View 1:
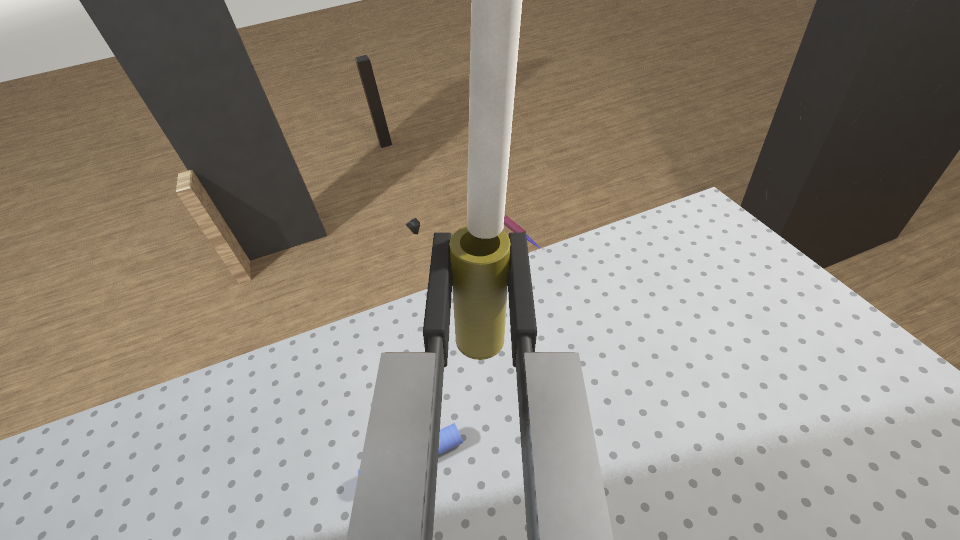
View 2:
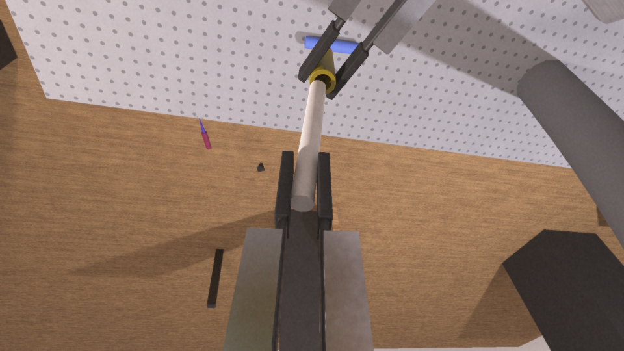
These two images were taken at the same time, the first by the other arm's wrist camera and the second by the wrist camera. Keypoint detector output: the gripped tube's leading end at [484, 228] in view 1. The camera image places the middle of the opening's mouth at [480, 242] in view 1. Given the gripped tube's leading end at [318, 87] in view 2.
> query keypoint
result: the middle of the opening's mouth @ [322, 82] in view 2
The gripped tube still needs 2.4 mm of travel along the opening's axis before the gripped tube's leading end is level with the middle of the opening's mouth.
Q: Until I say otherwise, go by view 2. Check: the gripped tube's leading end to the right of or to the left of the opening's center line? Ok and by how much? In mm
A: left, 3 mm
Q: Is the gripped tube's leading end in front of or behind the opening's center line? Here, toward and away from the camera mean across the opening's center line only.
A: behind
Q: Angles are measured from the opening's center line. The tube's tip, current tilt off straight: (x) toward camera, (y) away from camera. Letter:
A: x
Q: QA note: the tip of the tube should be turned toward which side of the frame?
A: Left
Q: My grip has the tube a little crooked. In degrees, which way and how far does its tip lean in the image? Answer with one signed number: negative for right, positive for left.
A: -4°
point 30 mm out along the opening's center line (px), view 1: [480, 158]
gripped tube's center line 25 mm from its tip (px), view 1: [488, 155]
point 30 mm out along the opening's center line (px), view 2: [323, 103]
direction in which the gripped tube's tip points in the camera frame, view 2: [0.08, -0.70, 0.71]
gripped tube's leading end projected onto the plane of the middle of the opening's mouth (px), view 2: [318, 85]
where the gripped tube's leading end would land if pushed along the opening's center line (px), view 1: [484, 234]
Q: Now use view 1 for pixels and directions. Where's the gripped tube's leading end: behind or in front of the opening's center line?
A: behind
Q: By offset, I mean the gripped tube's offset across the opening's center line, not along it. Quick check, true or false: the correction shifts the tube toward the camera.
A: True
